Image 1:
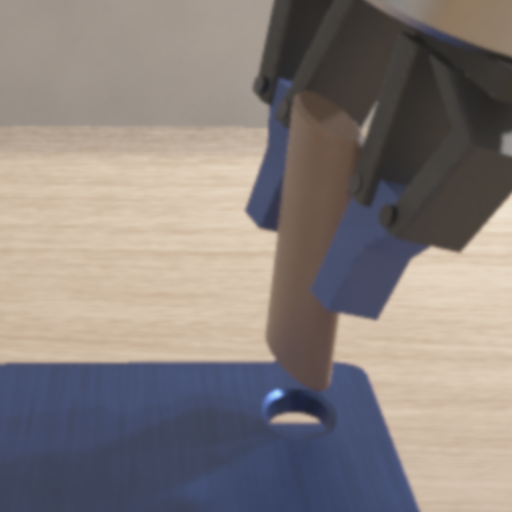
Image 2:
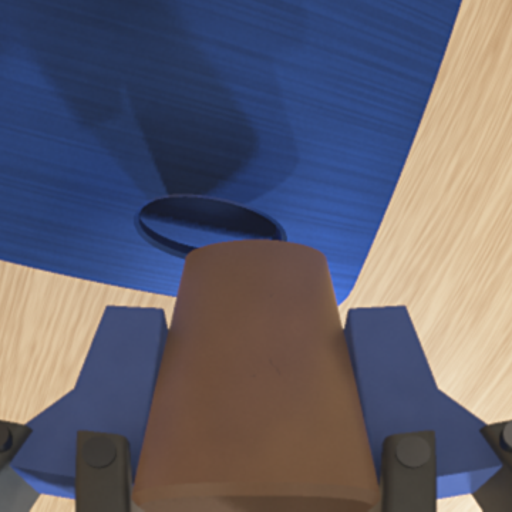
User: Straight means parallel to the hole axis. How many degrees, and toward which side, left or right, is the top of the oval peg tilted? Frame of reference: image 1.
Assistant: 6 degrees, right
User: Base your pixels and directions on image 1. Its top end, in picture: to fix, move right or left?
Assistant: left
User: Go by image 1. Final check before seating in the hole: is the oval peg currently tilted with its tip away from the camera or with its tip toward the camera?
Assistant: It is tilted with its tip 13° away from the camera.
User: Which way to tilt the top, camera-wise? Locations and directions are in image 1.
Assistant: Away from the camera.
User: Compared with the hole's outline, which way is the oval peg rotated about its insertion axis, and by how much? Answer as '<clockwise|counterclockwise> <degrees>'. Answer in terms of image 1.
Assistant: counterclockwise 19
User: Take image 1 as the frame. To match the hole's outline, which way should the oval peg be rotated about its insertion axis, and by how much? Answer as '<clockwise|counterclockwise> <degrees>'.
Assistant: clockwise 19
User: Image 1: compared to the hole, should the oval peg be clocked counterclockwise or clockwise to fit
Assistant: clockwise
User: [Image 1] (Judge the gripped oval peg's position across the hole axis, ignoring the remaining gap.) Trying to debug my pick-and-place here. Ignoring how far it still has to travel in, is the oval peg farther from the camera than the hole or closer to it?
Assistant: Farther
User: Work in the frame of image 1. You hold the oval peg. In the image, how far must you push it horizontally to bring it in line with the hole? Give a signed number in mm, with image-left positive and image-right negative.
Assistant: -0.8 mm
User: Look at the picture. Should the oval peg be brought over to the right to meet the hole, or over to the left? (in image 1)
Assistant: right
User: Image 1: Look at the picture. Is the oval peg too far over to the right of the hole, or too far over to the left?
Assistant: left
